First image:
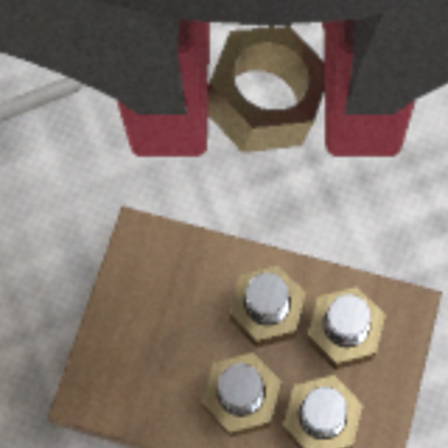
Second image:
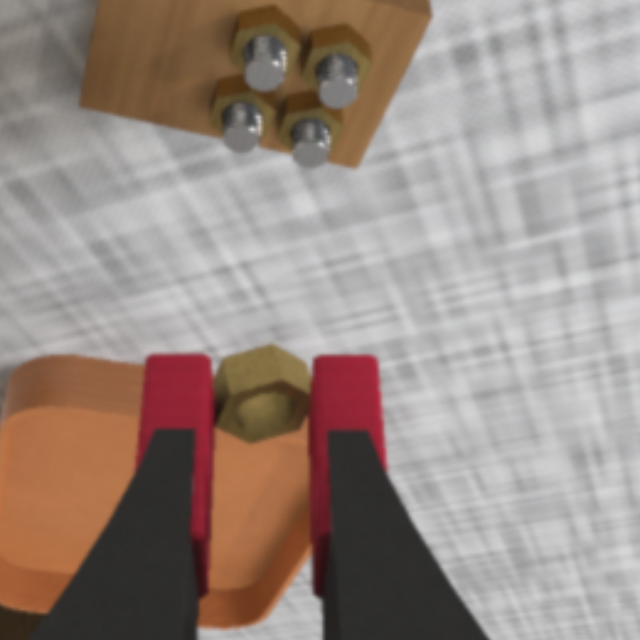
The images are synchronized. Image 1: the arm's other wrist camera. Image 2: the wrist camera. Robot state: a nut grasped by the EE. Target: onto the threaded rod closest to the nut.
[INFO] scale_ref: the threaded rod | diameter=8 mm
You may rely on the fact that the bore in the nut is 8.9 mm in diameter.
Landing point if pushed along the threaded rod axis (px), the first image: (262, 273)
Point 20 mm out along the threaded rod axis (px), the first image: (267, 260)
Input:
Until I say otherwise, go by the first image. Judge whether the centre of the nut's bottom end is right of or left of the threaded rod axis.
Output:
Left
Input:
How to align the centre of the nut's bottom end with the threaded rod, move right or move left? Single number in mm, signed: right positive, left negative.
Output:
0.8
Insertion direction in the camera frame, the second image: [0.00, -0.77, 0.64]
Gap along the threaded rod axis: 73.4 mm
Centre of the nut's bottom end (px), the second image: (257, 375)
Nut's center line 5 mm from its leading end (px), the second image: (263, 402)
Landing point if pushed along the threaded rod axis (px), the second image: (260, 60)
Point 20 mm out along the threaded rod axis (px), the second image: (263, 145)
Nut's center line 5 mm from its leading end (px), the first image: (268, 83)
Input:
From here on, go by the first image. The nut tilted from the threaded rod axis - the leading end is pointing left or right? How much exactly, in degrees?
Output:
Left, 11 deg
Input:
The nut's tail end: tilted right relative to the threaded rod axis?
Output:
Yes
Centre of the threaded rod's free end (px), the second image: (264, 76)
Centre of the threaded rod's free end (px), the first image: (267, 292)
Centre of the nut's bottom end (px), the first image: (260, 103)
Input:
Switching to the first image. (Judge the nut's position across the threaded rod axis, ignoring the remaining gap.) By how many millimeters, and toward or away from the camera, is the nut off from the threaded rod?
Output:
3.6 mm away from the camera.
